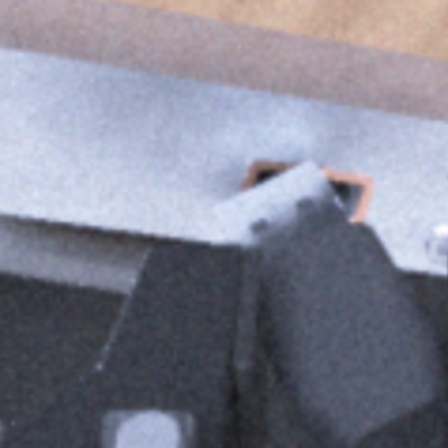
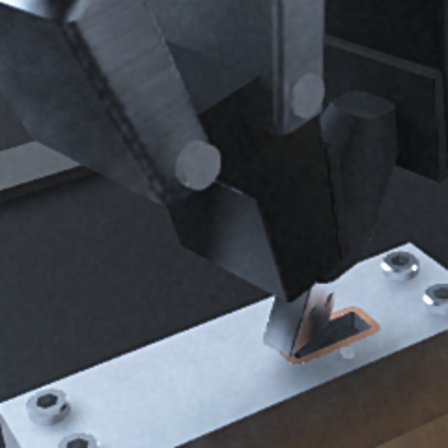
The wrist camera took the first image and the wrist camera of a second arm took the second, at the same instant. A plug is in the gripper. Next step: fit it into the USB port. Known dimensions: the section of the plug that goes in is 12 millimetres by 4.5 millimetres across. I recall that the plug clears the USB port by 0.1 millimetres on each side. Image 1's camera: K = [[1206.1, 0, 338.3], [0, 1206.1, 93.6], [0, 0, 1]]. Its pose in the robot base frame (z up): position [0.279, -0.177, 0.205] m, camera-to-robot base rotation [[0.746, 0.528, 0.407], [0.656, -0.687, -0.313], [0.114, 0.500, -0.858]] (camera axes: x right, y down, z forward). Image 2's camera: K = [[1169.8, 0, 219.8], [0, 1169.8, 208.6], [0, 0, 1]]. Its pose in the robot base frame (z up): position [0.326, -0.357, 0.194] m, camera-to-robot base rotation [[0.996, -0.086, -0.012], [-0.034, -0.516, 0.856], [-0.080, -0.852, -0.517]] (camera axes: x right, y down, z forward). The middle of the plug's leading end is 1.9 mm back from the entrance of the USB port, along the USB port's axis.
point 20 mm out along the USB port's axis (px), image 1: (326,310)
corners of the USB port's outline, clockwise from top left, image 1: (258,167), (365,184), (354,218), (248,203)
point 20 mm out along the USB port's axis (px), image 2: (320,210)
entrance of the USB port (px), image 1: (307,193)
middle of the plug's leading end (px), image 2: (295,334)
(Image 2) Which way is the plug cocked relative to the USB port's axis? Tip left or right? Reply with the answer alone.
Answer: left
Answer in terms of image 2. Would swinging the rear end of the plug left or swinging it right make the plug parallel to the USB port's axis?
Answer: left
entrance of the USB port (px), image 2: (325,334)
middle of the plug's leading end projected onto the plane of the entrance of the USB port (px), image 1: (267,185)
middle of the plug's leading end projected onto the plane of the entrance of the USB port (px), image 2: (295,345)
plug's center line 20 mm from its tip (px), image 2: (334,204)
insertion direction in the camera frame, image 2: [0.08, 0.85, 0.52]
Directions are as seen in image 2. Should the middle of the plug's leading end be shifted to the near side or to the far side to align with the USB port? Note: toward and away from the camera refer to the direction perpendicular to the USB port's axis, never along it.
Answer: far side
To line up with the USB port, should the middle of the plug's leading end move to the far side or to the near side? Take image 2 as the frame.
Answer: far side
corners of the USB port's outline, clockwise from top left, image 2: (278,341), (353,310), (372,327), (297,359)
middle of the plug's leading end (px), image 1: (268,195)
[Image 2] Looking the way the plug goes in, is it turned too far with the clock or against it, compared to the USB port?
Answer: Against it
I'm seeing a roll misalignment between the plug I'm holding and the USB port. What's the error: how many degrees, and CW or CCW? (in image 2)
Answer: 31° CCW
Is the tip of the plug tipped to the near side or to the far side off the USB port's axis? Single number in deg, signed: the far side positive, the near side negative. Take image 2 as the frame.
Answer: -7
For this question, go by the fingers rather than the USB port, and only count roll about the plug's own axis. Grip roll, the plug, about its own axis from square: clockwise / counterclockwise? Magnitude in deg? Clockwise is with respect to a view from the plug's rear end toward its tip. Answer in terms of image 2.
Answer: counterclockwise, 14°
